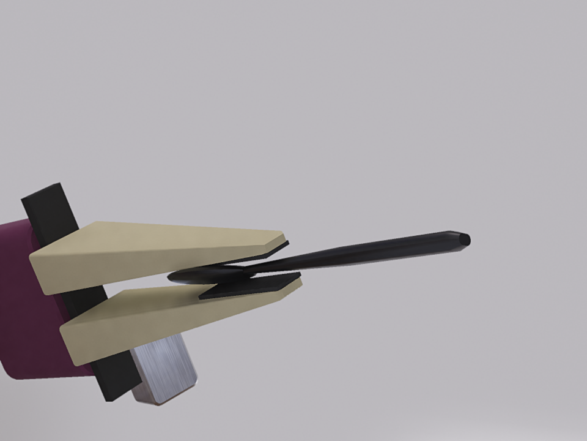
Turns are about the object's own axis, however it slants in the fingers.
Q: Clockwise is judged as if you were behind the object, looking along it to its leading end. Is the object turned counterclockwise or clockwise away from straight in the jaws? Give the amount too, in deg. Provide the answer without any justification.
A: counterclockwise, 28 degrees
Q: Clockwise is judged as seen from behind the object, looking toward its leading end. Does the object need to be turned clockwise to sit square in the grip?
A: yes
